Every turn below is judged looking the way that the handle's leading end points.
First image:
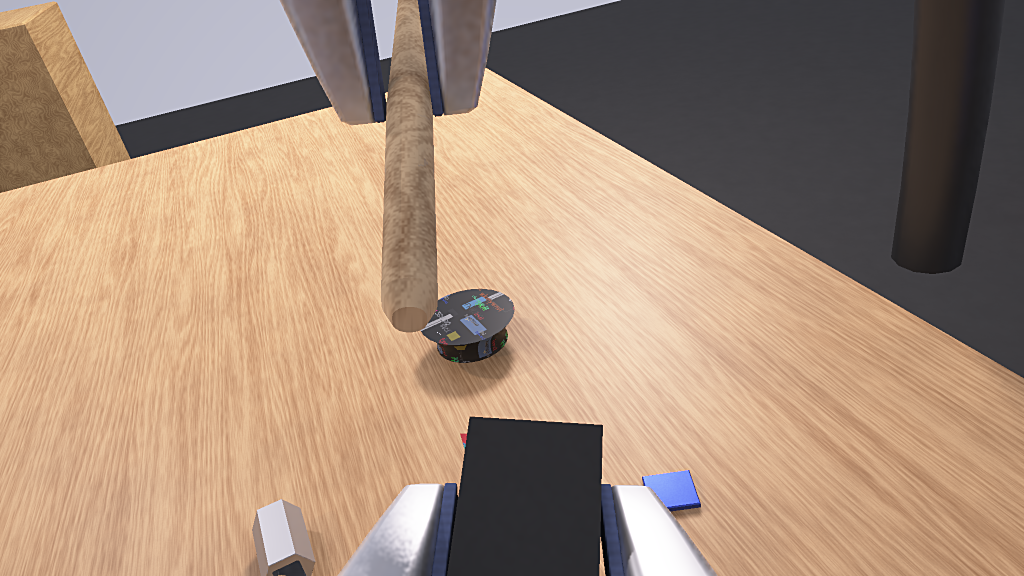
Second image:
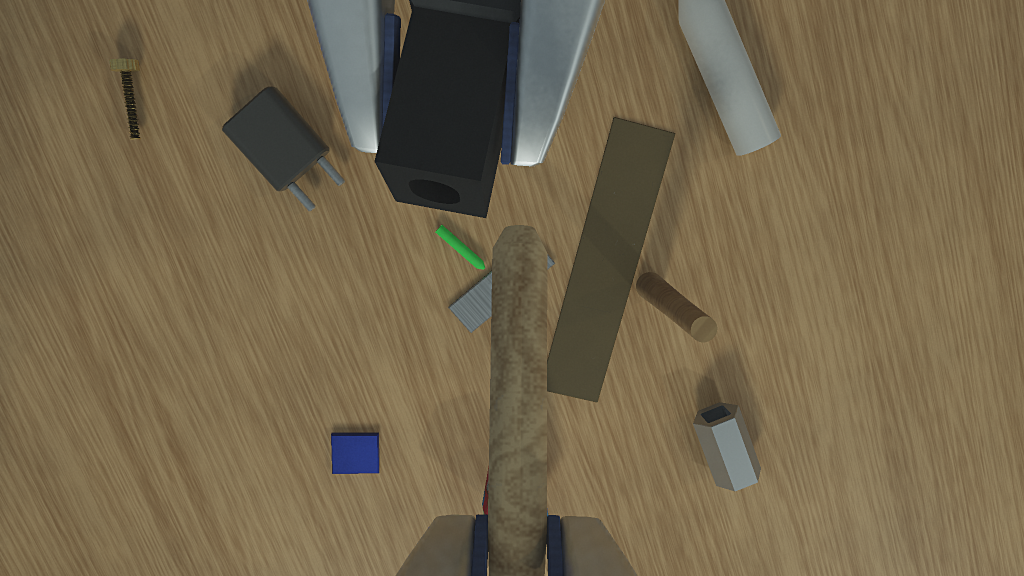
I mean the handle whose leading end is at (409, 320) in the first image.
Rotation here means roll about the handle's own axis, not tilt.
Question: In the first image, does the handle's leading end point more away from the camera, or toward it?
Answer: Toward

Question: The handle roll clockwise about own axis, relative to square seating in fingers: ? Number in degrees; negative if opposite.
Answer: -10
